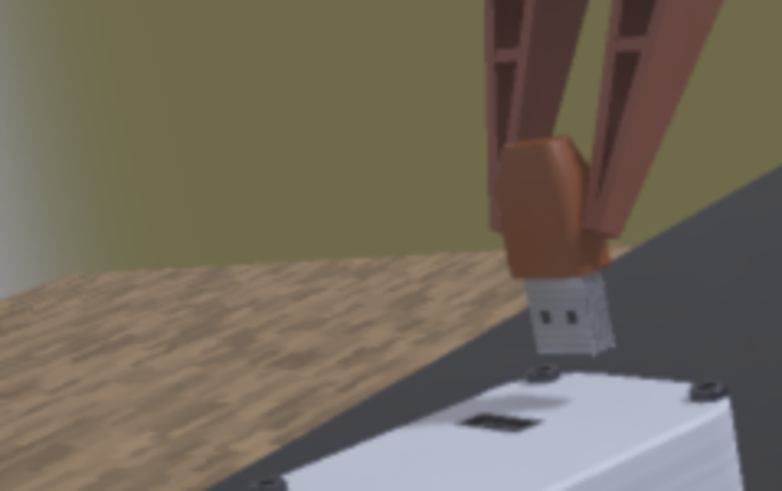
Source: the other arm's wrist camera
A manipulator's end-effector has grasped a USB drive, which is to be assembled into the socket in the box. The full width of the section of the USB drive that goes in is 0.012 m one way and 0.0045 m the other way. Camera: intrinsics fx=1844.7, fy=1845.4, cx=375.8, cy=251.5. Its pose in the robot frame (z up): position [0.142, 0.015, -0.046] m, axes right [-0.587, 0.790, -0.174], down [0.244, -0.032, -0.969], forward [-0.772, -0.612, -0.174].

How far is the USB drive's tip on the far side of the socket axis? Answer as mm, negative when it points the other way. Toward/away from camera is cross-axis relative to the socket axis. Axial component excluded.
7.5
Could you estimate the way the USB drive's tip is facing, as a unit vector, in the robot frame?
[0.01, 0.04, -1.00]
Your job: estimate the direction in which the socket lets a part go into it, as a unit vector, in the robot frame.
[0.00, 0.00, -1.00]
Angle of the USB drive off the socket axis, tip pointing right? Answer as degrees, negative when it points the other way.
2
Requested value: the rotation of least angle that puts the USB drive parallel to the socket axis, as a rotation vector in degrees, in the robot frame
[-3, 0, 0]
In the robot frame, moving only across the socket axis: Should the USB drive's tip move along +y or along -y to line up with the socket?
-y
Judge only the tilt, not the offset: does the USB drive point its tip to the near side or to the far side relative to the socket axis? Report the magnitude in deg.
near side, 2°
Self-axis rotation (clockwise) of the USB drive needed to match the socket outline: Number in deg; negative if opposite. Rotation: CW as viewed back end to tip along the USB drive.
2
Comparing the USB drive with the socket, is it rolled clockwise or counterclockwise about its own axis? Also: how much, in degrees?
counterclockwise, 2°
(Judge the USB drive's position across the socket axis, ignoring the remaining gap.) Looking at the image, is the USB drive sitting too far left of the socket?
No
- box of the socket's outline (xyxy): [456, 413, 542, 432]
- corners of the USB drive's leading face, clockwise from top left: (537, 353), (557, 345), (616, 346), (596, 354)
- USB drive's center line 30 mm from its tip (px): (537, 154)
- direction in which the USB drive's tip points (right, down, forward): [0.20, 0.97, 0.14]
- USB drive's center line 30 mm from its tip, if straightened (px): (544, 153)
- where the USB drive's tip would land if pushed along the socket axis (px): (583, 395)
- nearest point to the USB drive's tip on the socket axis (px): (490, 376)
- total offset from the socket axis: 15.1 mm
